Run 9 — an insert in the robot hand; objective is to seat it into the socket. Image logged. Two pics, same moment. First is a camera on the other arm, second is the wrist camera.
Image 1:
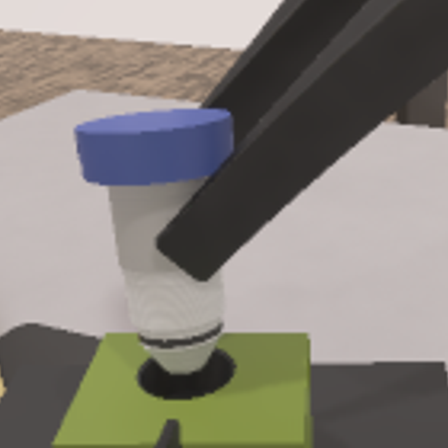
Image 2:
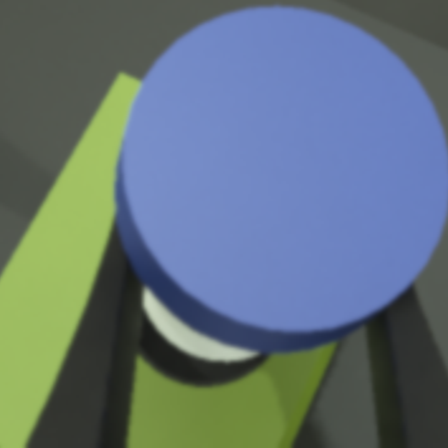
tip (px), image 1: (185, 364)
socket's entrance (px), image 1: (186, 370)
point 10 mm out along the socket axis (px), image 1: (183, 334)
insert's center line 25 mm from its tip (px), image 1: (172, 264)
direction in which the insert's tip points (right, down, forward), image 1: [0.06, 0.96, 0.27]
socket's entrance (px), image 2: (206, 297)
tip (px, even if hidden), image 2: (209, 294)
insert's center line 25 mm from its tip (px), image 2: (237, 246)
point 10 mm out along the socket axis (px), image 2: (204, 278)
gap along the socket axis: 0.16 cm
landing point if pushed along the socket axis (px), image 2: (209, 297)
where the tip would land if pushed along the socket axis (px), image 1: (186, 369)
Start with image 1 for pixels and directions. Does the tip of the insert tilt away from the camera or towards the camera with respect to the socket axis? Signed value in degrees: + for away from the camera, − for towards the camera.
-9
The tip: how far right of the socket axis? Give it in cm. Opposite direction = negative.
-0.01
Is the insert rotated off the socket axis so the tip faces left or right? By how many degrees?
2° right
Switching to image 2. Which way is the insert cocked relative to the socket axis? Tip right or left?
left
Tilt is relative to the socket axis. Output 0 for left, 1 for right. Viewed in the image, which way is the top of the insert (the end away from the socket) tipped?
1
